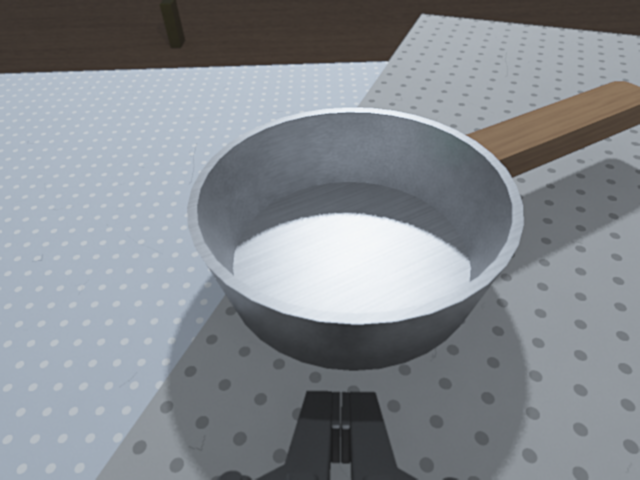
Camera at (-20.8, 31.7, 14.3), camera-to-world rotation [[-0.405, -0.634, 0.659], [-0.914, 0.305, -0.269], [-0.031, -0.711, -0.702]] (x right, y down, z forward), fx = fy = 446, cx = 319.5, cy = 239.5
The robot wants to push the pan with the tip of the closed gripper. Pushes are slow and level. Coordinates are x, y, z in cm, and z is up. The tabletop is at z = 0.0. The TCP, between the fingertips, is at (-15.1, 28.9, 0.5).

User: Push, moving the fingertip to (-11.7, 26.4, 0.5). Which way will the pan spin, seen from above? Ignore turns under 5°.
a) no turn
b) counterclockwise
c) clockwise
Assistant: a
